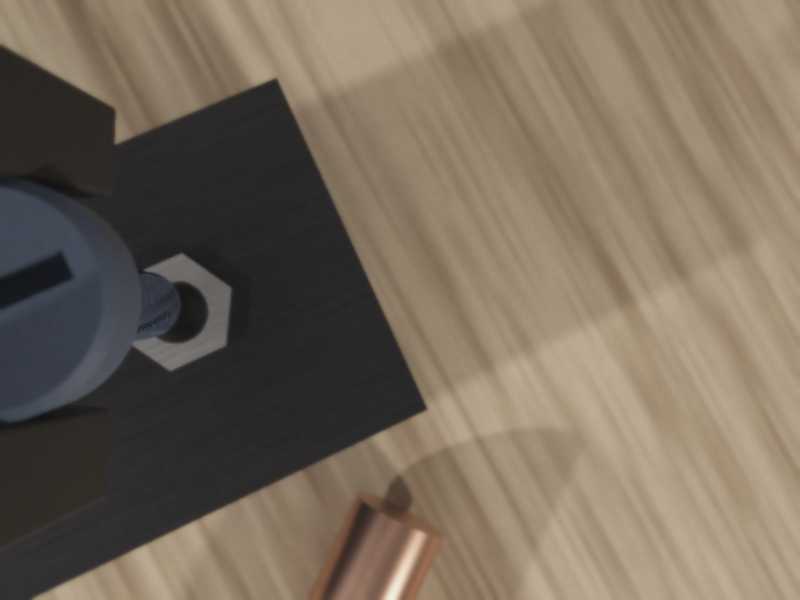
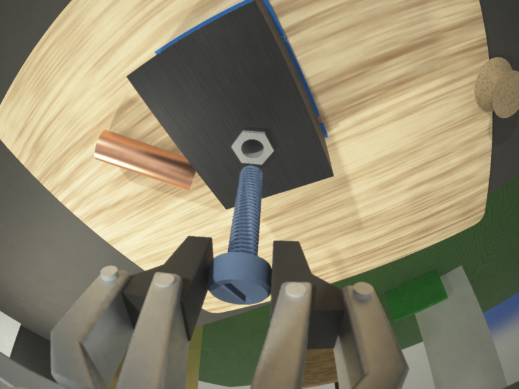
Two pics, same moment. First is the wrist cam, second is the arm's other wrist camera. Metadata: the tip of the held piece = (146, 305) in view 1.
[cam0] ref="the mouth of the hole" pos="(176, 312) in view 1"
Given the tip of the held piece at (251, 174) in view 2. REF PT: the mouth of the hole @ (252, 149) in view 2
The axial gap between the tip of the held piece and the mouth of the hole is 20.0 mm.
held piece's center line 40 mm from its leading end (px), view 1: (51, 301)
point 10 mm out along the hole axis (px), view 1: (164, 312)
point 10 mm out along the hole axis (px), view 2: (250, 161)
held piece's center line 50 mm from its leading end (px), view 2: (239, 280)
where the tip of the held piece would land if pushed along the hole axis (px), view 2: (254, 148)
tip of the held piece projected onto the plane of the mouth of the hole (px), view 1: (172, 305)
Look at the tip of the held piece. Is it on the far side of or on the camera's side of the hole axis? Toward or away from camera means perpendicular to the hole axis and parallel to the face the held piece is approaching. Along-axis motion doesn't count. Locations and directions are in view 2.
camera's side
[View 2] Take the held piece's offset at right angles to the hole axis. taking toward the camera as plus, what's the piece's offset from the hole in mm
+1 mm
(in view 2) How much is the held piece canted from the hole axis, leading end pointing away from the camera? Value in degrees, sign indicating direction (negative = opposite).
0
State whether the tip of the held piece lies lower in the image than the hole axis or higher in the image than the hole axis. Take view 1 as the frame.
higher
